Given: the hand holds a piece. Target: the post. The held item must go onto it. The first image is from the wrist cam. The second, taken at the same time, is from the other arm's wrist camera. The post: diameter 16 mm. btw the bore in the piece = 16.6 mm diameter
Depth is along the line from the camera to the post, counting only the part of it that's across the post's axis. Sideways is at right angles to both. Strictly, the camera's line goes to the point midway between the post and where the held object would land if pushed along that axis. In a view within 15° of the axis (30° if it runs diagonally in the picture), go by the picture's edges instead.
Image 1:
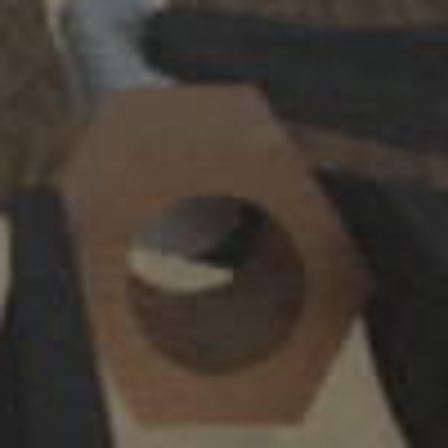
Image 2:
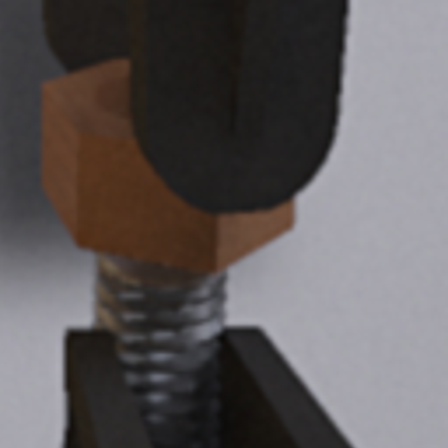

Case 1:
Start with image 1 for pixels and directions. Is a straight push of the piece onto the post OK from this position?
Yes. It's lined up and straight, so guide it straight on.
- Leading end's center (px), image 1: [184, 209]
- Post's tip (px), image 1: [175, 186]
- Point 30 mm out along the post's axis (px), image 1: [246, 365]
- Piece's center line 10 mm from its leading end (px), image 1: [207, 263]
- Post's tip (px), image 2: [159, 248]
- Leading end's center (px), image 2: [161, 208]
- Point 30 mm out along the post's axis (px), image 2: [164, 5]
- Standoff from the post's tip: 5.1 mm
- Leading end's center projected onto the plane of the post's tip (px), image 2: [160, 248]
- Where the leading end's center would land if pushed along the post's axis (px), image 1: [175, 185]
